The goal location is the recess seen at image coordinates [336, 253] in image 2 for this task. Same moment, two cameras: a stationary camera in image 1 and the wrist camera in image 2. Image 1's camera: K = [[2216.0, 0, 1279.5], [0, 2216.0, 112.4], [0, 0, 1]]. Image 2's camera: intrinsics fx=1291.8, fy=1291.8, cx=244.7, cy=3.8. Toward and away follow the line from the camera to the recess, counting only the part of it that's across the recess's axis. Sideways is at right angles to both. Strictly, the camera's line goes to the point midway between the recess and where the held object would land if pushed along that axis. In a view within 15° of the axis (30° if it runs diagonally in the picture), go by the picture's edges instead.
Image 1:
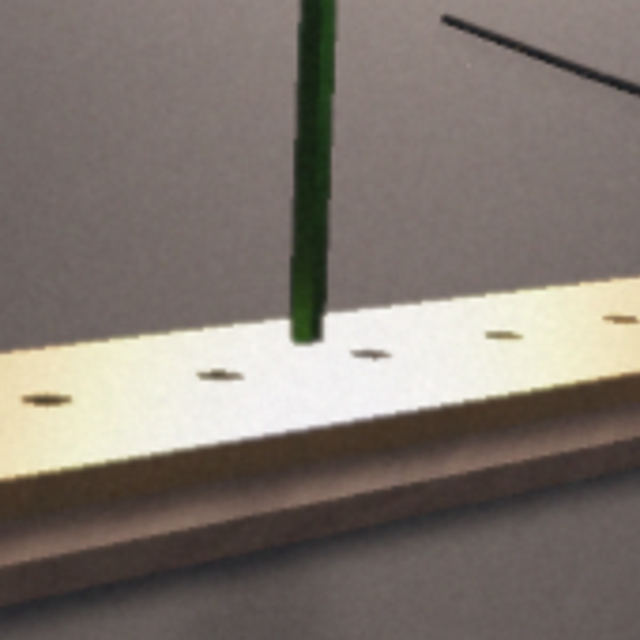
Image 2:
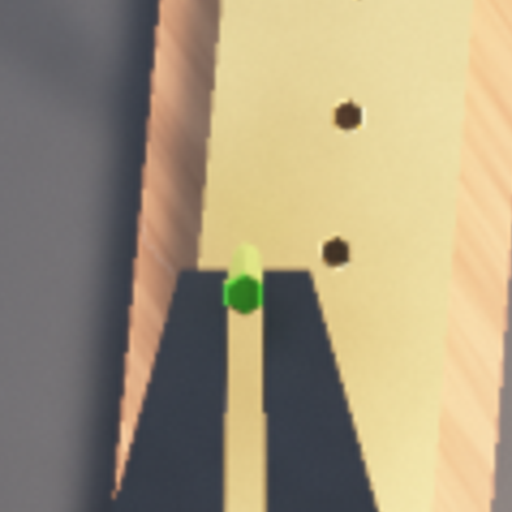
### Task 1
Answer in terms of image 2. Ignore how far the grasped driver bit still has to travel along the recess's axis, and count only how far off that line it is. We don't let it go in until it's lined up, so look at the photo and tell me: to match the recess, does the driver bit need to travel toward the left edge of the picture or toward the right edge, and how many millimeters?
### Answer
Toward the right edge, 10.4 mm
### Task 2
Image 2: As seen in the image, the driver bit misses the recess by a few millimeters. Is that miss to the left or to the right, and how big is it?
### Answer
To the left, 10.4 mm
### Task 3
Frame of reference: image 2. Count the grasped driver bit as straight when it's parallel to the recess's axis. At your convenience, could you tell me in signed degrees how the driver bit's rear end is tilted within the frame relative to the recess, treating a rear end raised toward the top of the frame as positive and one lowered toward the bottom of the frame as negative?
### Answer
+5°
